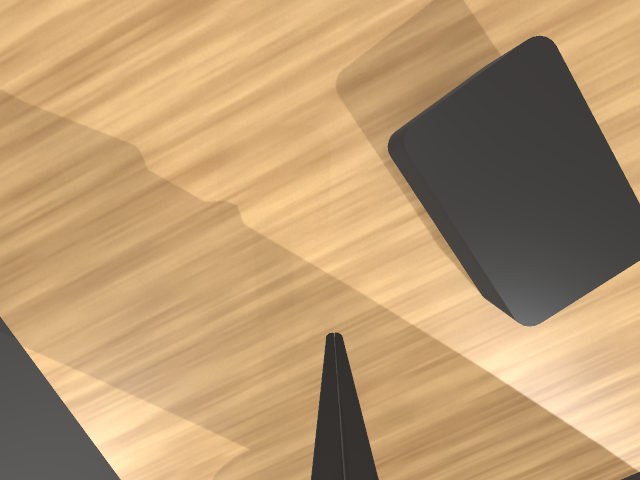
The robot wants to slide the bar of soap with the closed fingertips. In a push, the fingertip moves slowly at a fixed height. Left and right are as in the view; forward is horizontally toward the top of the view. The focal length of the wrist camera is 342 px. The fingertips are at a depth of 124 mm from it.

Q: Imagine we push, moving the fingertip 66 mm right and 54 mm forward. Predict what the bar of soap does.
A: It slides along with almost no turn.
